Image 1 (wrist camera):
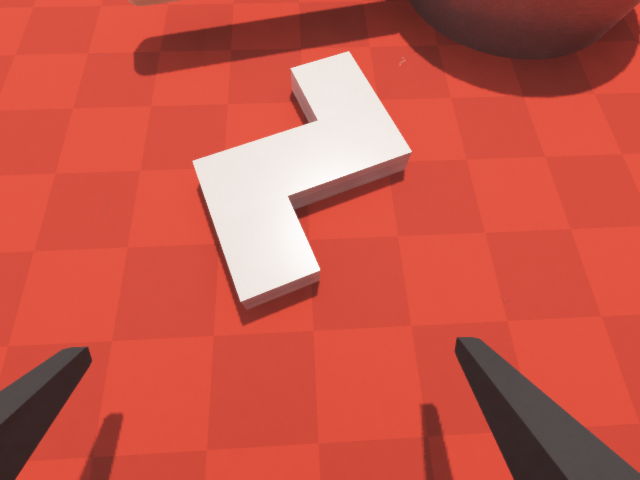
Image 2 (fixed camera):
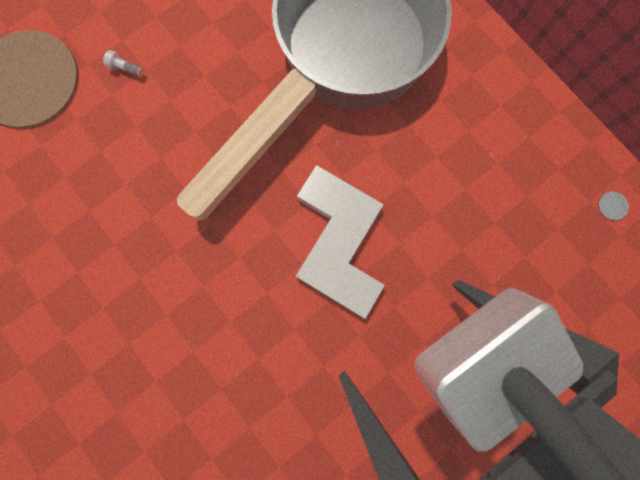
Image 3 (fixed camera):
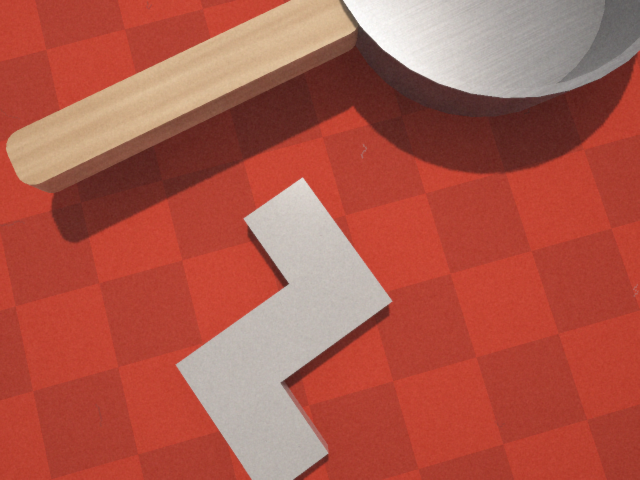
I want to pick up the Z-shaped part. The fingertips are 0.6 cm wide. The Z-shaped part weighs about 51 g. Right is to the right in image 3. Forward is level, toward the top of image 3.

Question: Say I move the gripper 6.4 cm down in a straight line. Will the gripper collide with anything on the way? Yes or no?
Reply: Yes
